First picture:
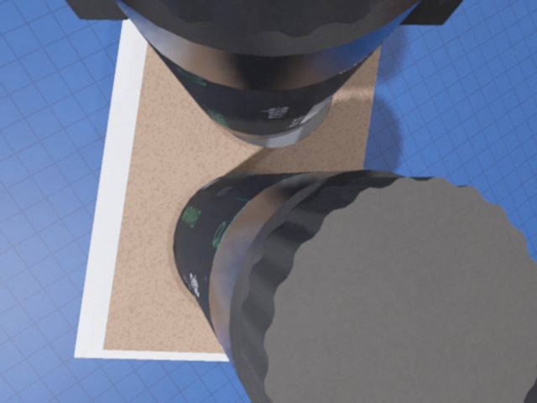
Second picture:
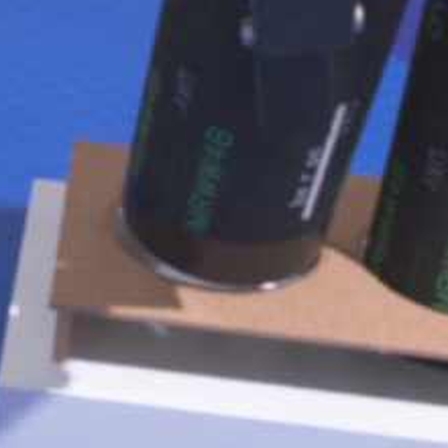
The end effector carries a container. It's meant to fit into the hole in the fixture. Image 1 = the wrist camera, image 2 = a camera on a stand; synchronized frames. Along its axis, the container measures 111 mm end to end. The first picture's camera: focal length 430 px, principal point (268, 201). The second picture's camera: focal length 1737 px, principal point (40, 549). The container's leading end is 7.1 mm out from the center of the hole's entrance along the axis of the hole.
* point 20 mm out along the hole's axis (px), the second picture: (230, 153)
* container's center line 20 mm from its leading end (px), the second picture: (241, 150)
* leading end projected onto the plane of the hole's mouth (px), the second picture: (217, 244)
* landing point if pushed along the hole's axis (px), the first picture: (254, 71)
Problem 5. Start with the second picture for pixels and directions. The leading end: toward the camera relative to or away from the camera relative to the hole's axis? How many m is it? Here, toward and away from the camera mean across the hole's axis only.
0.0059 m toward
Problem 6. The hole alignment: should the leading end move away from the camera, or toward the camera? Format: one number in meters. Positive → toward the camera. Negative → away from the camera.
-0.0059
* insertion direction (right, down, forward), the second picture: [-0.10, 0.78, 0.62]
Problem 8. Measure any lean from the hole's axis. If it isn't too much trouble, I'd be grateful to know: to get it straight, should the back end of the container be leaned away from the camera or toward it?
Away
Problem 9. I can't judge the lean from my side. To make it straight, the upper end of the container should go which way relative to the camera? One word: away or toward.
away
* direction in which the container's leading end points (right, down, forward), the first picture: [-0.03, -0.05, 1.00]
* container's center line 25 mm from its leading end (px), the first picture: (261, 42)
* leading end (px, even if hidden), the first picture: (260, 66)
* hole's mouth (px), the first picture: (271, 74)
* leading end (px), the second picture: (222, 216)
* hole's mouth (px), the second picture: (216, 232)
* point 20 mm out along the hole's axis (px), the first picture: (291, 59)
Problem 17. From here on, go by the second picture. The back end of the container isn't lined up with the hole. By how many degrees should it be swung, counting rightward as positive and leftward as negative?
-4°
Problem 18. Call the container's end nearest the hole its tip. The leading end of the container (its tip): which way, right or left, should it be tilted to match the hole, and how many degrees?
Right, 4°
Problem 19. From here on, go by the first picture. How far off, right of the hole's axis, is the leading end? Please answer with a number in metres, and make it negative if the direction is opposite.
-0.0059
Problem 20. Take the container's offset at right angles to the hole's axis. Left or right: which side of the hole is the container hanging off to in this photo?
left
